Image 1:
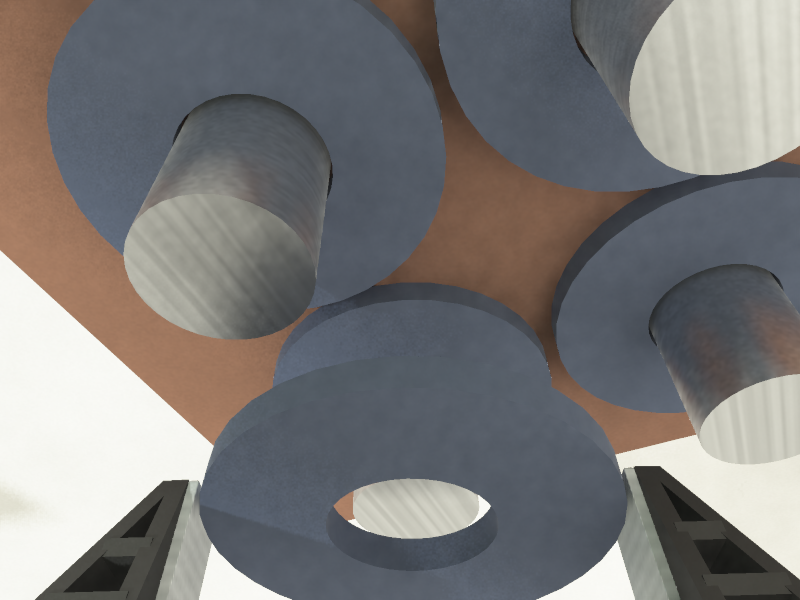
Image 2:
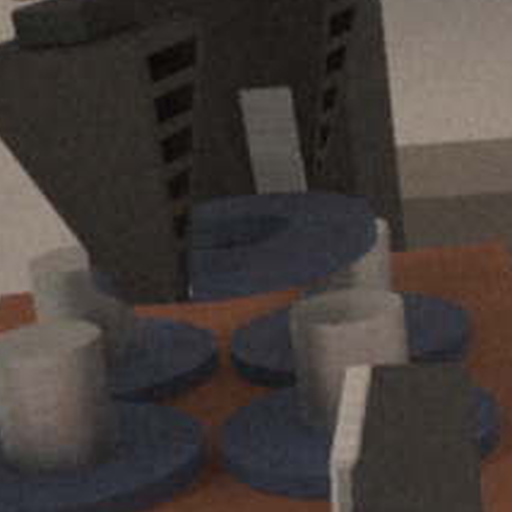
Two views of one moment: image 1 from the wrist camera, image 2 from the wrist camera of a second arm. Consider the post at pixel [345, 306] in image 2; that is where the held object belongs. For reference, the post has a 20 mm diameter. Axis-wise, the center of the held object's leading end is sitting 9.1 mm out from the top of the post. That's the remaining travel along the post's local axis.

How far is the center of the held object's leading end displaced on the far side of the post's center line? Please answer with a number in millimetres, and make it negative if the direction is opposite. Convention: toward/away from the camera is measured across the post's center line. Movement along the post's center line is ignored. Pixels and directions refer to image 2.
7.5
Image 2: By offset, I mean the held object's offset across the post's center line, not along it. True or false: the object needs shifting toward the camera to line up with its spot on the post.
True
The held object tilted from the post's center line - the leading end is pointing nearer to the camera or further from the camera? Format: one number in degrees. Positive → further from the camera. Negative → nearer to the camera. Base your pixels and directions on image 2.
1
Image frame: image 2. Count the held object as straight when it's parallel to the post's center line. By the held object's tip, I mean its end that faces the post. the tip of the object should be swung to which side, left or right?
left
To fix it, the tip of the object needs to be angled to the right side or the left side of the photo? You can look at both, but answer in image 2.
It needs to be angled to the left side.
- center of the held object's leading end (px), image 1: (411, 495)
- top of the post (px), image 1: (416, 510)
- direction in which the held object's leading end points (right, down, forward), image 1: [0.01, -0.65, 0.76]
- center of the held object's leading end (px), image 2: (236, 256)
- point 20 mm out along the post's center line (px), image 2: (333, 195)
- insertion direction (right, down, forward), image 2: [0.09, 0.93, 0.36]
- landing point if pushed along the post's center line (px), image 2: (242, 305)
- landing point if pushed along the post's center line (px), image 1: (409, 436)
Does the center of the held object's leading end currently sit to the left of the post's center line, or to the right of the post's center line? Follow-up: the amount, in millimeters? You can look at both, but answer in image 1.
left, 0.5 mm
